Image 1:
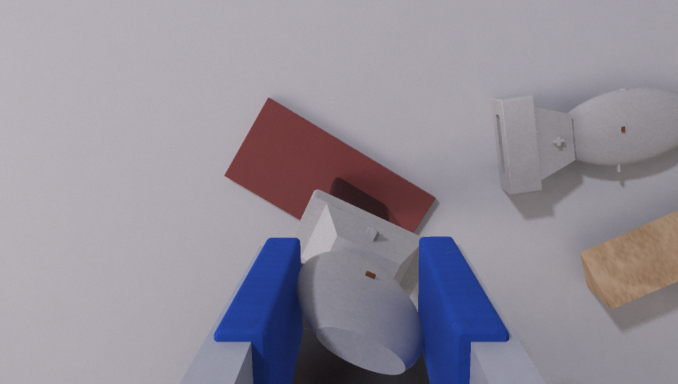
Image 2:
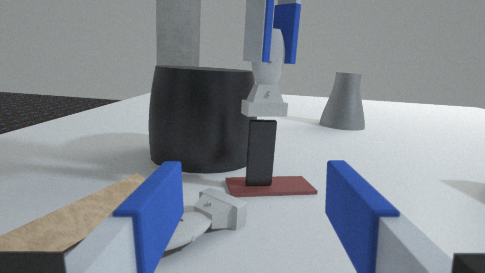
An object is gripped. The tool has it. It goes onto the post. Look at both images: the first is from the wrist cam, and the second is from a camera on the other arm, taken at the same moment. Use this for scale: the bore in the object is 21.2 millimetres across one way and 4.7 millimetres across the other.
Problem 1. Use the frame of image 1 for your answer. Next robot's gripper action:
Turn the object 5.9 degrees clockwise, as seen from its tail end. Then guide it straight on.

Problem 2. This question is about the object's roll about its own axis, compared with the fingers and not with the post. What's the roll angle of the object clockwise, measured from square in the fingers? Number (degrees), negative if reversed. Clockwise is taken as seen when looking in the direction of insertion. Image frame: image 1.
25.8

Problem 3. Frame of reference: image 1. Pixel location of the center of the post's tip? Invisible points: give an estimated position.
(359, 236)

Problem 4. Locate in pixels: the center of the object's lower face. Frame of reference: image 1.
(359, 239)

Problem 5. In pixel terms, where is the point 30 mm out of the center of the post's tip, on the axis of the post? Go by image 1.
(360, 274)

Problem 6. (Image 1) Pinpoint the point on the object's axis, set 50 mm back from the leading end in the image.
(360, 321)

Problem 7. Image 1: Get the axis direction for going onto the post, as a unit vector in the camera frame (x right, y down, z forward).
[0.03, -0.19, 0.98]

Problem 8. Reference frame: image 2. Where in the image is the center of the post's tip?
(263, 119)

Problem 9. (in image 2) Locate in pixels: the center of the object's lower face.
(263, 114)

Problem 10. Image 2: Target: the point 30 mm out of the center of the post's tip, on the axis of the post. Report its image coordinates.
(266, 78)

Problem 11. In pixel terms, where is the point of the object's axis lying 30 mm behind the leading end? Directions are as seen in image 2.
(267, 73)

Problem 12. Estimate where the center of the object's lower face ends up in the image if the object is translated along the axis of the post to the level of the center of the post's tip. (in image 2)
(263, 119)

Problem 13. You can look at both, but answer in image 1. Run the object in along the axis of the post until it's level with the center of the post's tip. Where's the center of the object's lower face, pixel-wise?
(359, 235)
